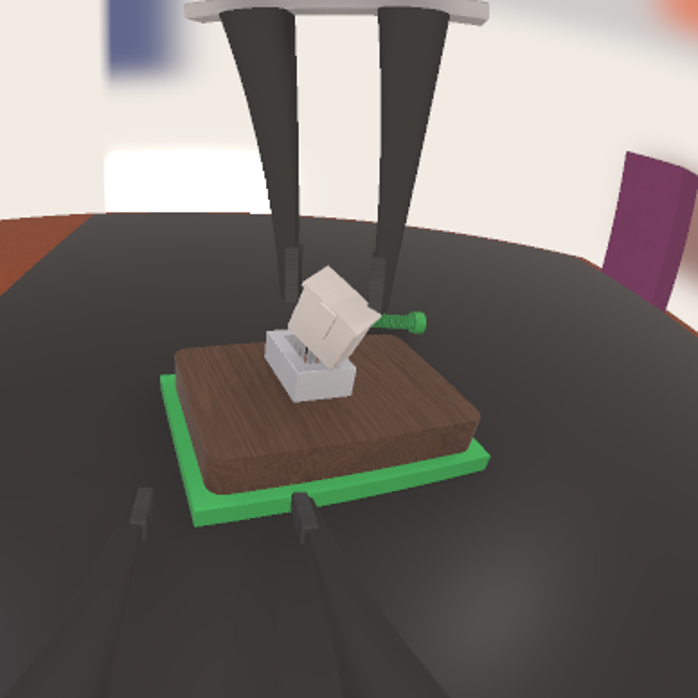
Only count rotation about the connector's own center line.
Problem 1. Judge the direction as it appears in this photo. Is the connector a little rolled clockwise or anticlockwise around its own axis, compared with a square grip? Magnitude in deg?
clockwise, 31°

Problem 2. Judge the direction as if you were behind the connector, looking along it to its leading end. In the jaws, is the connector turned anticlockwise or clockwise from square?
clockwise

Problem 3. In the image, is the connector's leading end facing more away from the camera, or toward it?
away
